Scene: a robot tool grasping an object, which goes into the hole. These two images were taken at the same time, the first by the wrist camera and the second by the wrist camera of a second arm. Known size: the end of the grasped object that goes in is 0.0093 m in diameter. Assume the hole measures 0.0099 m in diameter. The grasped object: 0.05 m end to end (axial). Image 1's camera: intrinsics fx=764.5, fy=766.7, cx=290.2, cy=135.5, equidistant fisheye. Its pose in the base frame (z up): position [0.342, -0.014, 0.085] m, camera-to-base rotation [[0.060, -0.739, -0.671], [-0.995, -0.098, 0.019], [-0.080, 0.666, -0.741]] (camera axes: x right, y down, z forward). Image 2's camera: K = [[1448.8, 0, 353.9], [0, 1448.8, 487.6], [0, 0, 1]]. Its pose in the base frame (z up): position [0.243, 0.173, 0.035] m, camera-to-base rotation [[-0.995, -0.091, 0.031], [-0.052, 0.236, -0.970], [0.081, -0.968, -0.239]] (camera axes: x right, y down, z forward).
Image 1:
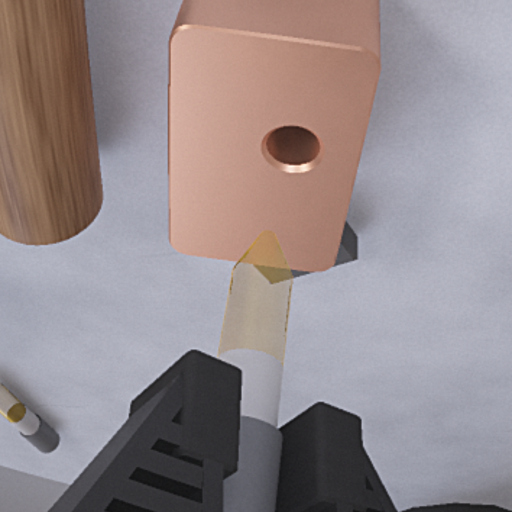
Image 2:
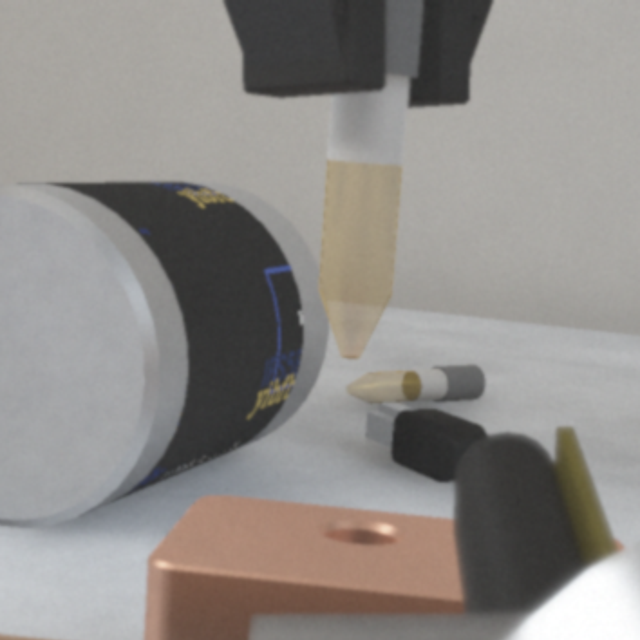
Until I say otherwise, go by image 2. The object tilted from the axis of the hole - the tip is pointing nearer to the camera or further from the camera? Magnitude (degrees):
0°
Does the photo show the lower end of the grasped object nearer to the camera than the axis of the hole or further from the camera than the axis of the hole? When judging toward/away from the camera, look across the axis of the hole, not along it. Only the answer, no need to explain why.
nearer
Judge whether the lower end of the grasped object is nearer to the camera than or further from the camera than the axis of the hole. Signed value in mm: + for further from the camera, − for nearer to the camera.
-2.1
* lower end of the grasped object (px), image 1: x=268, y=234
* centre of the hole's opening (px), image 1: x=292, y=149
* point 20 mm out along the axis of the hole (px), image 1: x=283, y=232
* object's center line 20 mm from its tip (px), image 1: x=253, y=341
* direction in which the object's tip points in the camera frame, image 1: [0.09, -0.66, 0.75]
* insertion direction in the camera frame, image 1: [0.08, -0.67, 0.74]
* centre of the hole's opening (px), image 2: x=361, y=532
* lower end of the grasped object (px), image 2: x=350, y=357
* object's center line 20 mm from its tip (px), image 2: x=362, y=197
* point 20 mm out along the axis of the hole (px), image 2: x=374, y=383
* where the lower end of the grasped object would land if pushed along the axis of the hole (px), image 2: x=336, y=534
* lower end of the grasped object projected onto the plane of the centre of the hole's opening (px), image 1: x=281, y=135
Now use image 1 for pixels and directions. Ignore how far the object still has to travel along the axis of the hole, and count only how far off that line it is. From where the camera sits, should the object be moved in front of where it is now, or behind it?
behind
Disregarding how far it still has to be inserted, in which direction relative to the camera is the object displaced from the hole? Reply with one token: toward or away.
toward
